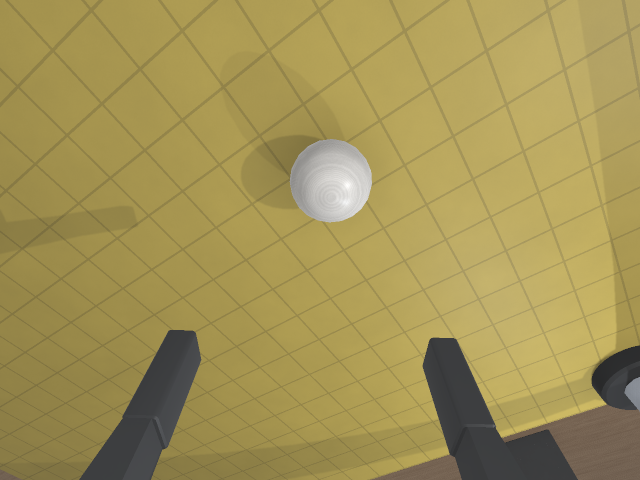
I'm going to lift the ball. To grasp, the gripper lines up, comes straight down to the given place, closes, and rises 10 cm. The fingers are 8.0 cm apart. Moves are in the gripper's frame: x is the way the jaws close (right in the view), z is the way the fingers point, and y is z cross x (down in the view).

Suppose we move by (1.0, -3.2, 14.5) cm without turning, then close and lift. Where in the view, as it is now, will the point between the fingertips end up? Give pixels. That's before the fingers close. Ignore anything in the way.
(333, 150)

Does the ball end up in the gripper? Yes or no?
No

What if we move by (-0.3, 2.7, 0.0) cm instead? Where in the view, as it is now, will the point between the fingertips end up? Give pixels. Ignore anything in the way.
(302, 396)

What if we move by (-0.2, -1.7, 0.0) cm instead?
(308, 311)

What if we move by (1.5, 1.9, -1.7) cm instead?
(354, 427)

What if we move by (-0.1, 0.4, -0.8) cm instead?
(309, 376)
